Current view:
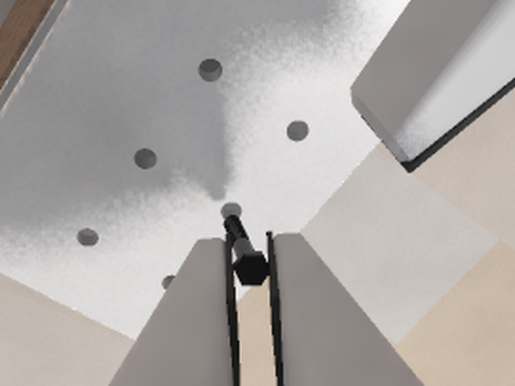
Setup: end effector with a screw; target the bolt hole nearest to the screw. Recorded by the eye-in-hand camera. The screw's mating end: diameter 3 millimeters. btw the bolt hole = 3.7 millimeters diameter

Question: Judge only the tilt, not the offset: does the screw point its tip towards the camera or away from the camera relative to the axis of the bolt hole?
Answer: away

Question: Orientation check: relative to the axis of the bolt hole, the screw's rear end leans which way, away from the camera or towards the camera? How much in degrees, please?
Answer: towards, 16°

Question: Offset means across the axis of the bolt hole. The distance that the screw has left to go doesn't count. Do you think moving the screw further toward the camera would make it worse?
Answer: Yes

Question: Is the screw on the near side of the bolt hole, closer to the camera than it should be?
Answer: Yes

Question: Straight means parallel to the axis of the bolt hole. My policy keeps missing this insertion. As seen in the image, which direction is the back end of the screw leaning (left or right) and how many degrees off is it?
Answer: Right, 4 degrees

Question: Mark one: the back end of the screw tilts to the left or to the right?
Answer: right

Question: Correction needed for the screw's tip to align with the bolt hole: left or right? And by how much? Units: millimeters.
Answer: right, 0.1 mm
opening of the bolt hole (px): (231, 211)
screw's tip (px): (232, 223)
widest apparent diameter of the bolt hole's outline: 21 px
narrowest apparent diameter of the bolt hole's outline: 18 px
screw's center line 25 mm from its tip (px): (251, 268)
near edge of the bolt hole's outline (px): (229, 202)
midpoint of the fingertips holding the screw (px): (251, 281)
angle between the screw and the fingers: 15°
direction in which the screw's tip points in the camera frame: [-0.14, -0.39, 0.91]
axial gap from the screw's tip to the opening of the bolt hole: 7.0 mm
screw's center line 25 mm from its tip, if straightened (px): (245, 314)
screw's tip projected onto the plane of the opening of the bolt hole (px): (229, 201)
